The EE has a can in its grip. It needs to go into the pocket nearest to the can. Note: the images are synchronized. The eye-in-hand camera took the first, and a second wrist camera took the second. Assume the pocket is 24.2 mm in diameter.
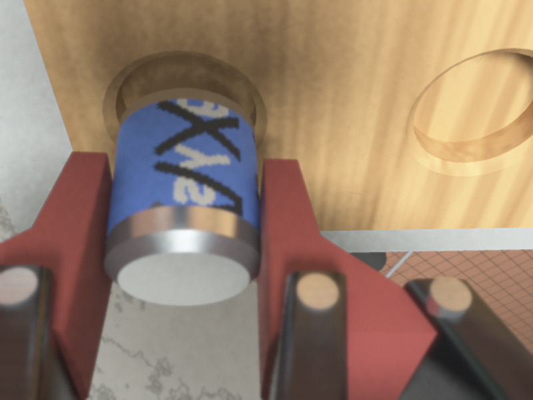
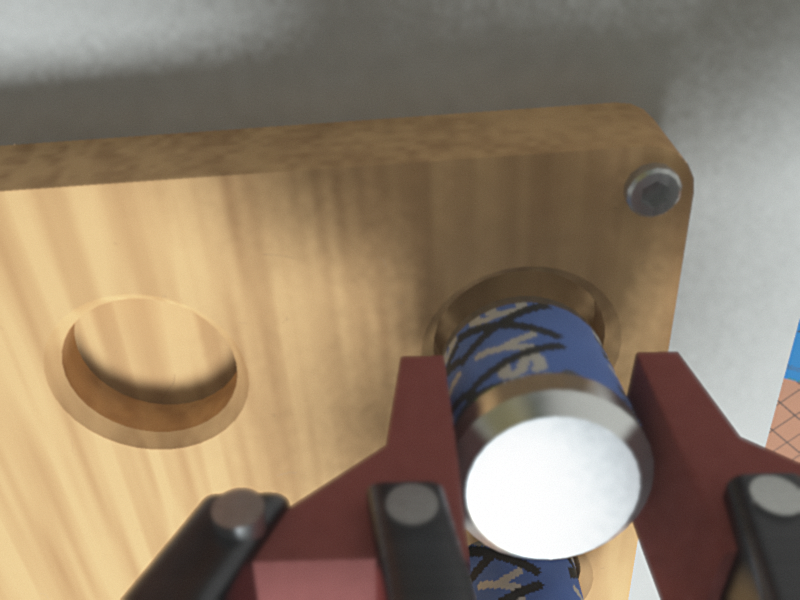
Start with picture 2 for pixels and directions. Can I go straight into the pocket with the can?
No. Tilt the can's back end 10.9° away from the camera, pivoting on its leading end. Then slide it straight in.

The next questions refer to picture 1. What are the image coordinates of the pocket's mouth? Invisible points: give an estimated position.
(186, 122)

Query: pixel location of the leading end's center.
(188, 126)

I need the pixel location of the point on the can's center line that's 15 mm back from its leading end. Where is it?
(186, 201)

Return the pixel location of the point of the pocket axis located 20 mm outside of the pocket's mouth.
(176, 209)

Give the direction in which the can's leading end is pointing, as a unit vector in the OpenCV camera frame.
[-0.06, -0.84, 0.53]

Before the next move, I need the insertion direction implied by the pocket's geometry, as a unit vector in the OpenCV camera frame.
[-0.03, -0.73, 0.68]

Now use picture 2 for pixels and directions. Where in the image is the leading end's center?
(519, 364)

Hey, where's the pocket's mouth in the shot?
(521, 351)

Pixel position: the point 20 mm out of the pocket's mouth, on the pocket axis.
(548, 455)

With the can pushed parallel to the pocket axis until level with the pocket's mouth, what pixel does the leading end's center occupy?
(517, 355)

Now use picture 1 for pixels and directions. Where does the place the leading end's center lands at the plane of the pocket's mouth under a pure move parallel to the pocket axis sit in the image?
(188, 119)
